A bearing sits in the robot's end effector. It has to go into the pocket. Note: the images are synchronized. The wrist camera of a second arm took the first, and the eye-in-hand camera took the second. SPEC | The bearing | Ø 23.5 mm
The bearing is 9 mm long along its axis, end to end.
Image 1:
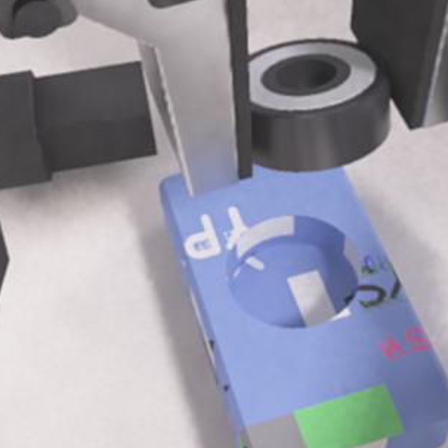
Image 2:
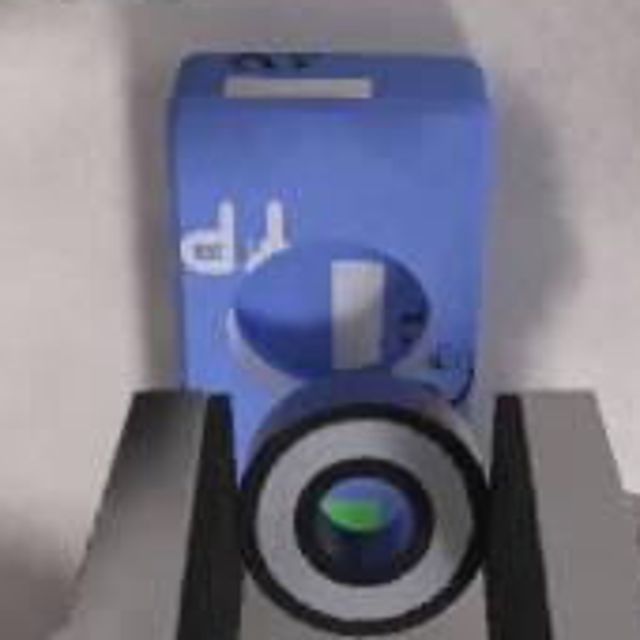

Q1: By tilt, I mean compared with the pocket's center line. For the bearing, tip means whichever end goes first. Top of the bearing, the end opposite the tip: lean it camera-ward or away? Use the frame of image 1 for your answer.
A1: Camera-ward
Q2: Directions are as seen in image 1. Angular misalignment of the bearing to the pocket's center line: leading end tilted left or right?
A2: right
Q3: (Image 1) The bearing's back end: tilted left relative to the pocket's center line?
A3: yes
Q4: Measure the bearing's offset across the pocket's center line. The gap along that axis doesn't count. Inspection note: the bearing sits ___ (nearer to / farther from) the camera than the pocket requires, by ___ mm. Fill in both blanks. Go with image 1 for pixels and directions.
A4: Farther from, 3.8 mm
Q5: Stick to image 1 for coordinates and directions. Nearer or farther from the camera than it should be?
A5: farther
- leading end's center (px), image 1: (310, 128)
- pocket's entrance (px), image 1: (293, 269)
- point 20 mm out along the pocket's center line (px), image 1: (293, 199)
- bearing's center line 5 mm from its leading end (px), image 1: (307, 98)
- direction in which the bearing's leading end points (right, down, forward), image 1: [0.13, 0.79, 0.60]
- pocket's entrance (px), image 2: (330, 329)
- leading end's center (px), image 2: (362, 487)
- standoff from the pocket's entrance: 32.2 mm
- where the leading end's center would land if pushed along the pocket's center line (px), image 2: (361, 309)
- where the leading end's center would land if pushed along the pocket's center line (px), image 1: (306, 251)
